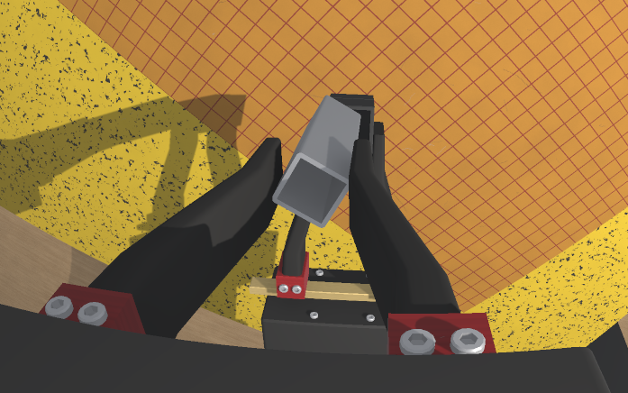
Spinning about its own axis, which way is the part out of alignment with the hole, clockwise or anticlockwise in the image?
It's out clockwise.

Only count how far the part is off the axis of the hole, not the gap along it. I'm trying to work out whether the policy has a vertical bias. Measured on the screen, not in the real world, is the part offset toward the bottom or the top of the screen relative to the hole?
Top

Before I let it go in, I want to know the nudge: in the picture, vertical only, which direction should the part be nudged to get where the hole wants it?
Down

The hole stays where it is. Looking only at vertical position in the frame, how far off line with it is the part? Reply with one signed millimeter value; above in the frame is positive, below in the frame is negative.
+5.9 mm

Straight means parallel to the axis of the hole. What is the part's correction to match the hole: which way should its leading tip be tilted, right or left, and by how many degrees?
Left, 1.6 degrees

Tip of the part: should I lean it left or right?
Left.

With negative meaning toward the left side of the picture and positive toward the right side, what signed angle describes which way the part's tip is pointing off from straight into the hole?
+1.6°

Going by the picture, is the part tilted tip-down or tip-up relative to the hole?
tip-up

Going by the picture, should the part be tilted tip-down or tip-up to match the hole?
tip-down

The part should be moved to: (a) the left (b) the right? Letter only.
b

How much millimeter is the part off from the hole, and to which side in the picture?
7.2 mm to the left

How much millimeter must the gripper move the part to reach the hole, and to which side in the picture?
7.2 mm to the right

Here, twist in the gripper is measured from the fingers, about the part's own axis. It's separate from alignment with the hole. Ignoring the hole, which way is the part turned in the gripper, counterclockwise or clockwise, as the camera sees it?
It's turned clockwise in the gripper.
